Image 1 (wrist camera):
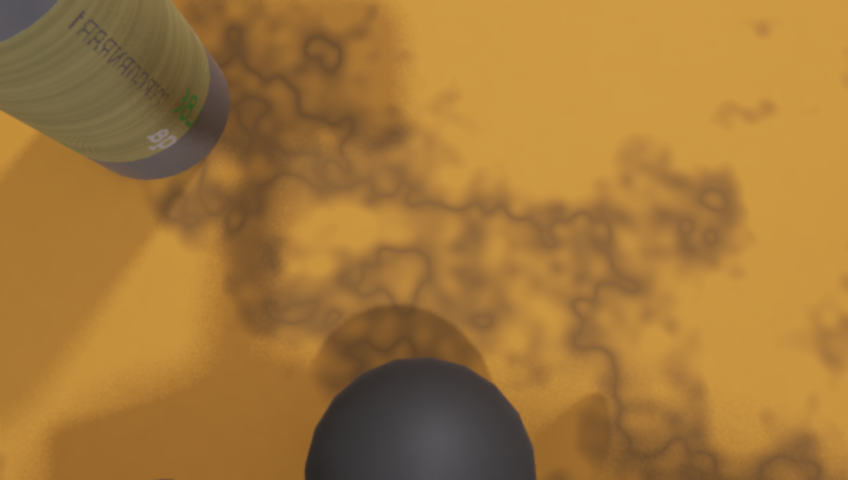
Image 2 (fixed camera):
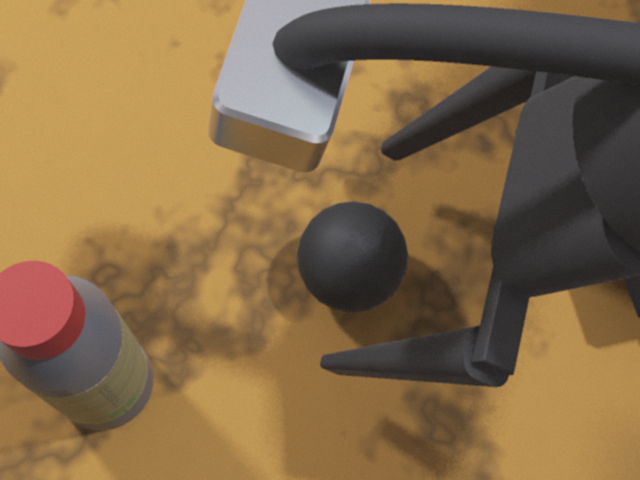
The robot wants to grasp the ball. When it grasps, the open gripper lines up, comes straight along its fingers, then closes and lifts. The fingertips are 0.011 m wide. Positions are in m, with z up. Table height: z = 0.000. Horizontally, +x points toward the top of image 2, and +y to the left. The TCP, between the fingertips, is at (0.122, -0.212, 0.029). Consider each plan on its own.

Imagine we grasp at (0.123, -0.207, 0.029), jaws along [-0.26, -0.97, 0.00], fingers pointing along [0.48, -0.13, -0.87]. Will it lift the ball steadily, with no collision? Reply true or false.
true

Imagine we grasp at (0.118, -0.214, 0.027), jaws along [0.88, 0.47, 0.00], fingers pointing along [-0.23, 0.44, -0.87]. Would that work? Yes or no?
Yes

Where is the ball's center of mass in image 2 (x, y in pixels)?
(352, 256)

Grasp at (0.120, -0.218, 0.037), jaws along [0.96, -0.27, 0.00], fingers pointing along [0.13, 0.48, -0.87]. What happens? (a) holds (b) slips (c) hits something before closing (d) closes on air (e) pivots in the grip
b

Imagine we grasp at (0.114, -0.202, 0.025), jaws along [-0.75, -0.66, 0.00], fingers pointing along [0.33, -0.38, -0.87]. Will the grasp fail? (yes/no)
no

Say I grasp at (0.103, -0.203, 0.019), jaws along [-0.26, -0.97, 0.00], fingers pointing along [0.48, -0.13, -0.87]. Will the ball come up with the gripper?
No.

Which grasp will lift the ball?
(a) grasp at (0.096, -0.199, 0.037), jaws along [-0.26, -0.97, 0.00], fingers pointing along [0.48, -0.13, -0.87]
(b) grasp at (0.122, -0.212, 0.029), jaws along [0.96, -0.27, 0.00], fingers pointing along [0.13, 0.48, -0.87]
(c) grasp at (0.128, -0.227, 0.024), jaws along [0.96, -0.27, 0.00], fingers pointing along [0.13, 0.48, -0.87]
(b)

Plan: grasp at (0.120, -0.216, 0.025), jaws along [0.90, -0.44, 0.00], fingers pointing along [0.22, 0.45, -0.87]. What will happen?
It's held firmly, and lifts cleanly.

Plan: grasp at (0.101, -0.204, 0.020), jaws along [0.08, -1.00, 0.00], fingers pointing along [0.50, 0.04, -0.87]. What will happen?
A finger catches its edge, and pushes it aside.

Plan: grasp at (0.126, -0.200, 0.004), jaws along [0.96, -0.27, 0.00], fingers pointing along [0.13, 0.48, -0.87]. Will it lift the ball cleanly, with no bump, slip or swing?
Yes
